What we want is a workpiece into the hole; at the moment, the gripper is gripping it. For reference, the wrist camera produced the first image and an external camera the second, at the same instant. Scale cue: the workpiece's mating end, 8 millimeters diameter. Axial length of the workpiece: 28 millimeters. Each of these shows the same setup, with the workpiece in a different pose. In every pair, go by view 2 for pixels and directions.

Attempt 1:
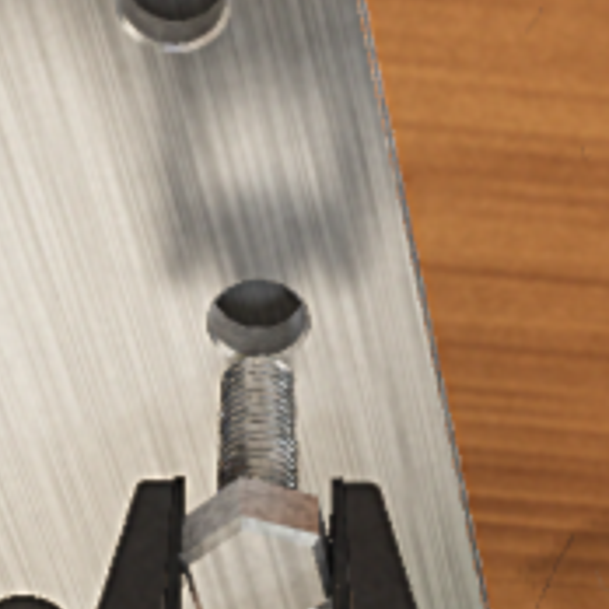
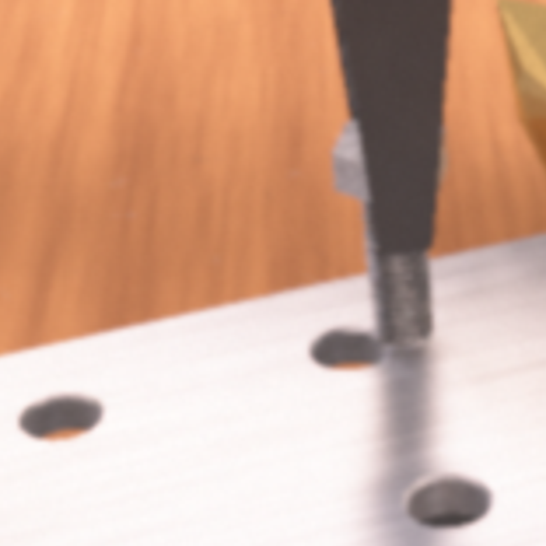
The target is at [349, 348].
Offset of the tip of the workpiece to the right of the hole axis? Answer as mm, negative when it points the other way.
7
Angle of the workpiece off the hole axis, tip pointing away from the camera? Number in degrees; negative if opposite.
0
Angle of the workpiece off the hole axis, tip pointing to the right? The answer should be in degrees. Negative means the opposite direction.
1
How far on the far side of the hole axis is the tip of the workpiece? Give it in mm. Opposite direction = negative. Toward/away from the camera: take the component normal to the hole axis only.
1
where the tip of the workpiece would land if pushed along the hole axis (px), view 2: [404, 341]

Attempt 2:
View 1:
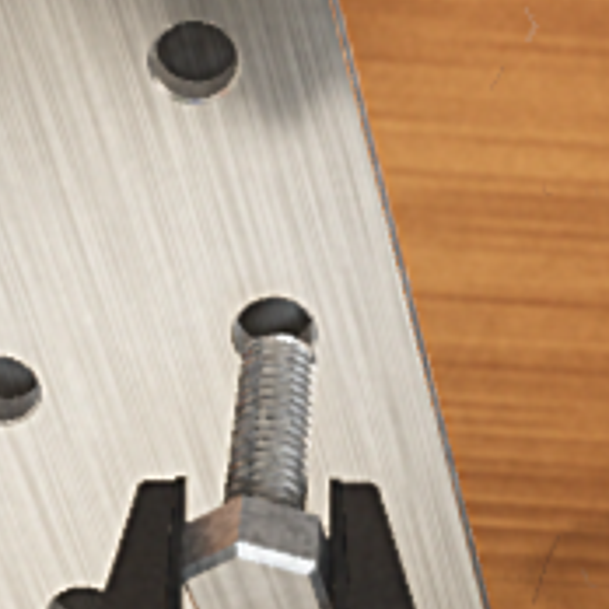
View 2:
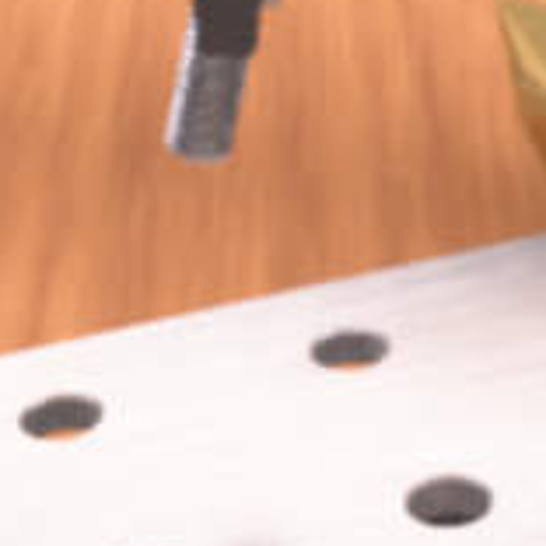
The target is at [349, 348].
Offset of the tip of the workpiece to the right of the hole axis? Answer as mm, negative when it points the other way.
-16
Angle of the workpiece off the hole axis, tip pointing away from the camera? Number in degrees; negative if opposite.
5
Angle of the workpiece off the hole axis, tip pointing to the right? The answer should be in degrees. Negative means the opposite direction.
-15
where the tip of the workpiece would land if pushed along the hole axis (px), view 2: [221, 358]

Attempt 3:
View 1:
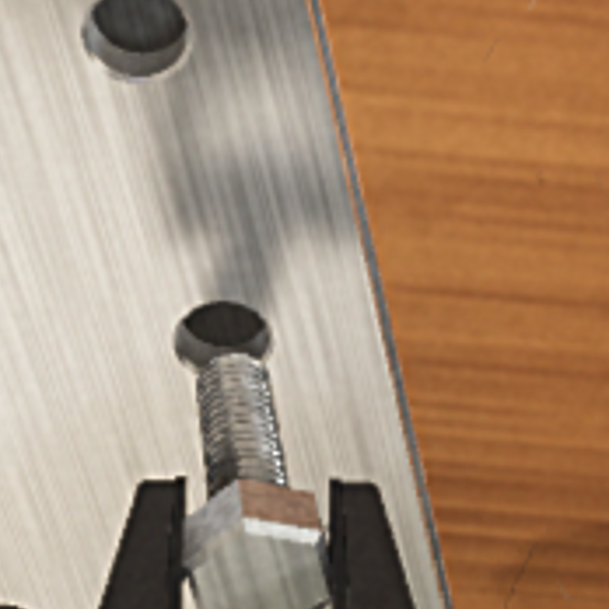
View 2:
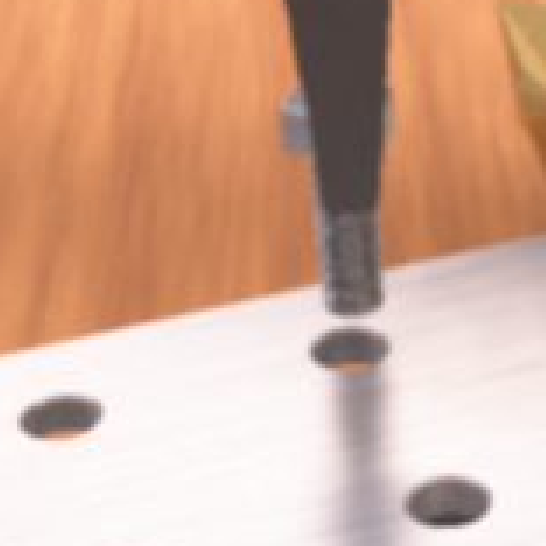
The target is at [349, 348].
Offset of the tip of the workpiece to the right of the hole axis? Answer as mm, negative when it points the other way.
1
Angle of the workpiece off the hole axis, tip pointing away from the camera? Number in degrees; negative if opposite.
-6
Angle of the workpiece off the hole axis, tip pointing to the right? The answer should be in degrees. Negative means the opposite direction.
1
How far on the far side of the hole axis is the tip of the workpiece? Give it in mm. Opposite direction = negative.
1
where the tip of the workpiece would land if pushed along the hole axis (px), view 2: [356, 342]

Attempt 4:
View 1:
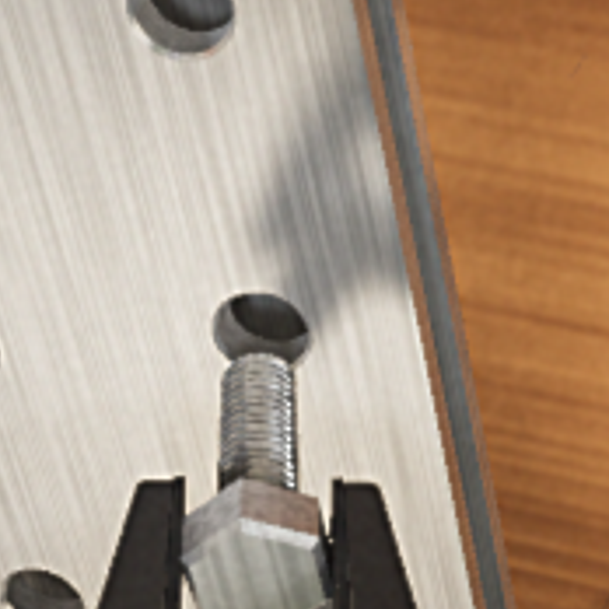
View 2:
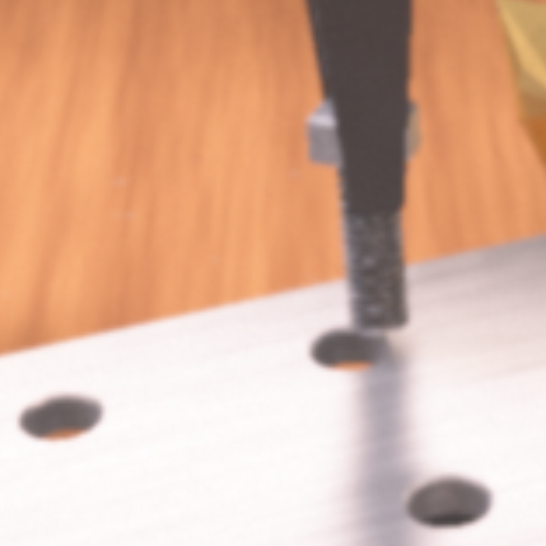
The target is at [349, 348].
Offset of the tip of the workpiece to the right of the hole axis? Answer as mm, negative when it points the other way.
4
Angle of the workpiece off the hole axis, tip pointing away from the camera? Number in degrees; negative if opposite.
-12
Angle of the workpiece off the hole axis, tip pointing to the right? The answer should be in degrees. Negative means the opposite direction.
1
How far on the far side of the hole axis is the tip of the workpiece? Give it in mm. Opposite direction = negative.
1
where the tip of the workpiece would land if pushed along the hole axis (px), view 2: [380, 343]

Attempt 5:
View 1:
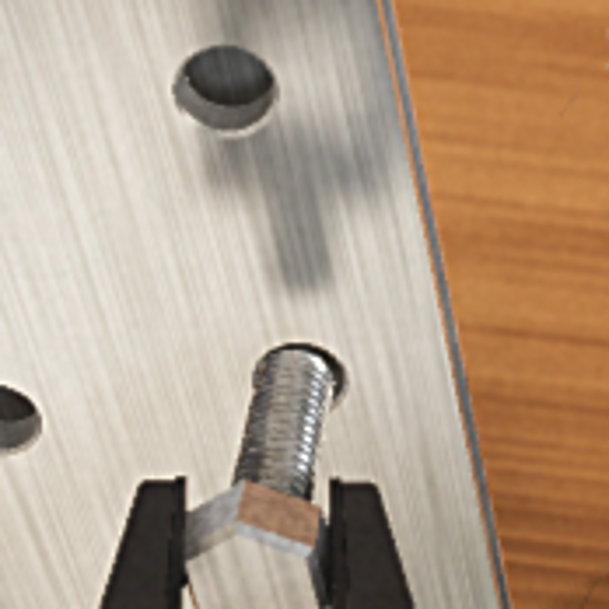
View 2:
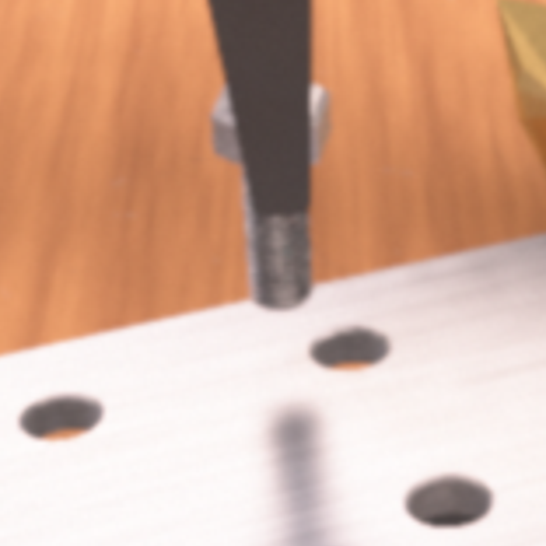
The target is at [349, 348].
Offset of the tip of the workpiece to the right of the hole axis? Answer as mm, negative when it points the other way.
-8
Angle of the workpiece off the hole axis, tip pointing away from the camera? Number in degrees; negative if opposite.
5
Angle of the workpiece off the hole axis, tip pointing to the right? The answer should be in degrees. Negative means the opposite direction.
-2
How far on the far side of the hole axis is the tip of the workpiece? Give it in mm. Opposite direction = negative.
-1
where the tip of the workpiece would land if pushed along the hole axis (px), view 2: [287, 356]

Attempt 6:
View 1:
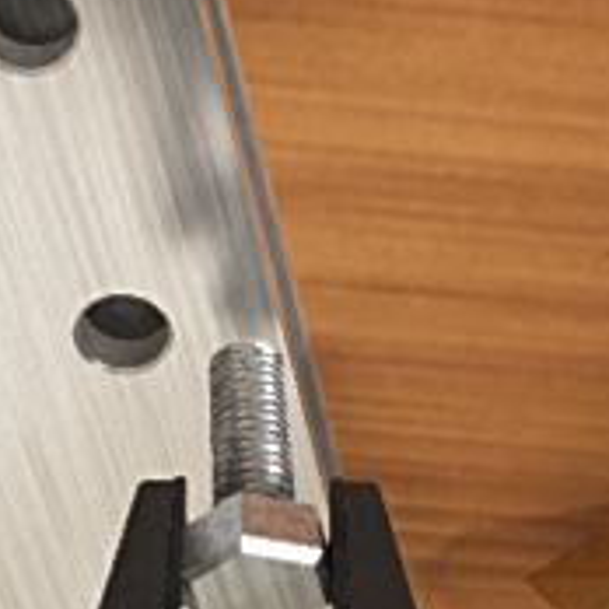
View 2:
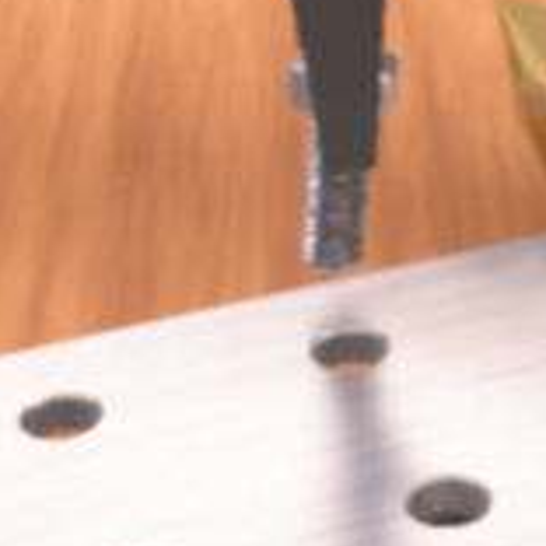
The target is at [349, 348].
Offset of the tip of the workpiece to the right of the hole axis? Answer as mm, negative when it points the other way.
-1
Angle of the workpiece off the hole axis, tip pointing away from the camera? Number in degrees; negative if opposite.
-3
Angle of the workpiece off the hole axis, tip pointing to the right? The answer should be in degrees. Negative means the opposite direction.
-7
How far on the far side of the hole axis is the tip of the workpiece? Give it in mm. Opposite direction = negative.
13
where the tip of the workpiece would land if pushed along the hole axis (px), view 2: [335, 296]
